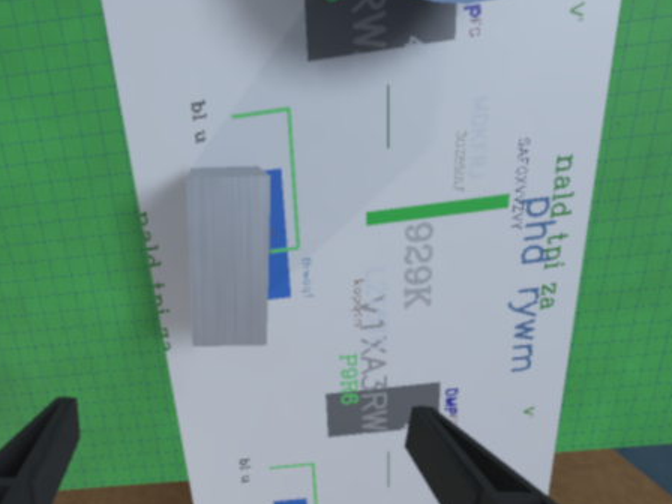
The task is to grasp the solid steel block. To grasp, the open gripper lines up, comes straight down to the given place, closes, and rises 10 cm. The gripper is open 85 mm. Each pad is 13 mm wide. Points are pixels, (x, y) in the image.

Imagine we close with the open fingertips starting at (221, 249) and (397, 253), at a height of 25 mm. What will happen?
A finger hits the solid steel block on the way in.
